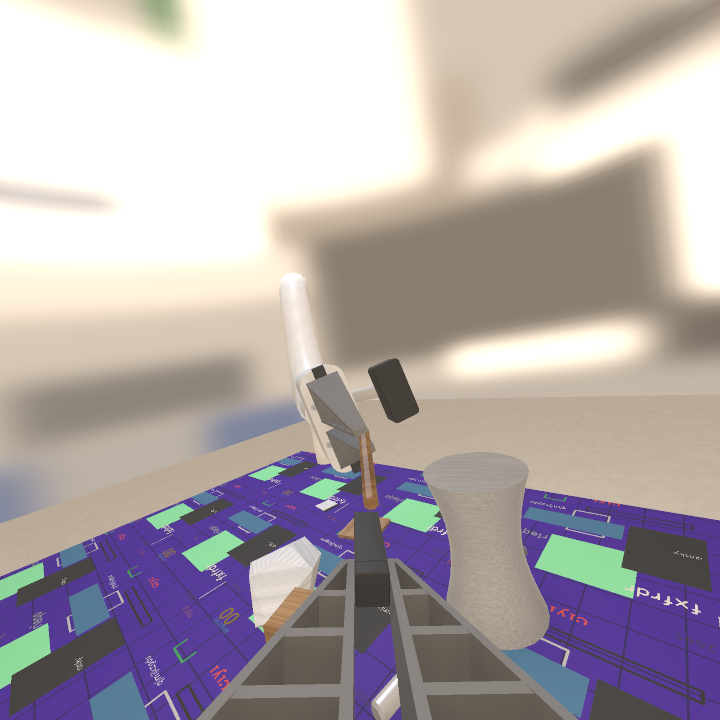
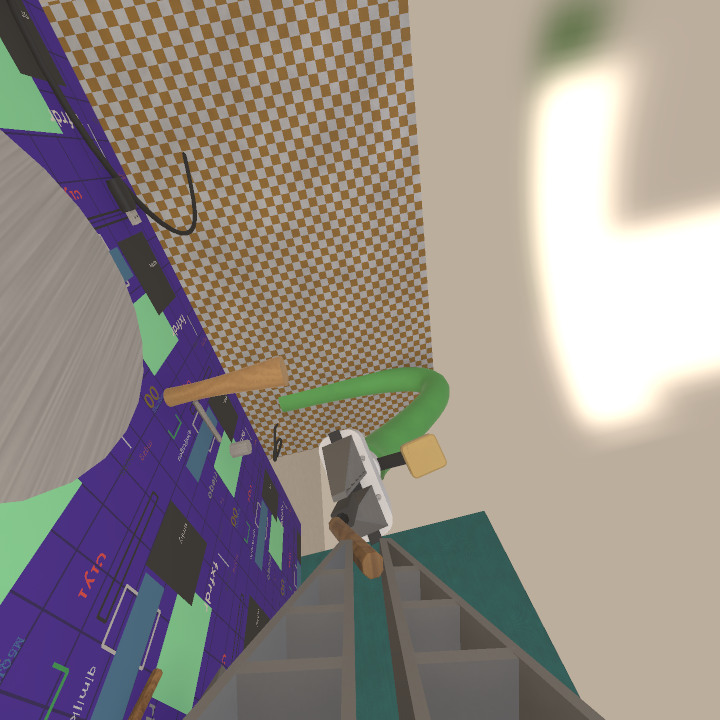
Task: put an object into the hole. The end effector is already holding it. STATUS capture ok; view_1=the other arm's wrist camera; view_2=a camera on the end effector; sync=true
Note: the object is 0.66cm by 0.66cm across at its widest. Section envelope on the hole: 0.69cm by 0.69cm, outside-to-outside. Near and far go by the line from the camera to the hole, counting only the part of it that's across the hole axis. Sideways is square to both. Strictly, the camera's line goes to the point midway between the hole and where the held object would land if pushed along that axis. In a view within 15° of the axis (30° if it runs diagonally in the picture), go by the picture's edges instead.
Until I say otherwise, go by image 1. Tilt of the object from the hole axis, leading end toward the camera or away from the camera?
away
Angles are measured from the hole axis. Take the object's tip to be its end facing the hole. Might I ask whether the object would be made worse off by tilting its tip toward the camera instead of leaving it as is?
No
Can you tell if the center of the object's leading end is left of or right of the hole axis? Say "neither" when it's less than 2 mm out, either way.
right
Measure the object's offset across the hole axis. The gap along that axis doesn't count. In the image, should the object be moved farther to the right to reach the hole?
No
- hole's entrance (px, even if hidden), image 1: (366, 524)
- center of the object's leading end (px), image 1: (371, 504)
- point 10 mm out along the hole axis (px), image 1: (364, 512)
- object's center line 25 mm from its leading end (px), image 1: (367, 469)
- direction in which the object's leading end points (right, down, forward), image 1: [0.04, 0.31, -0.95]
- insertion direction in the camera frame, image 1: [0.03, 0.00, -1.00]
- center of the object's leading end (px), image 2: (335, 524)
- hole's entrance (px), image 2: (342, 520)
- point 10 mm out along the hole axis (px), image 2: (339, 526)
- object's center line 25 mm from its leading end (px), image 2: (346, 536)
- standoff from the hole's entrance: 18.0 mm
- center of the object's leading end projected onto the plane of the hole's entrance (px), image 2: (340, 513)
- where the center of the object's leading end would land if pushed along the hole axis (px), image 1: (374, 523)
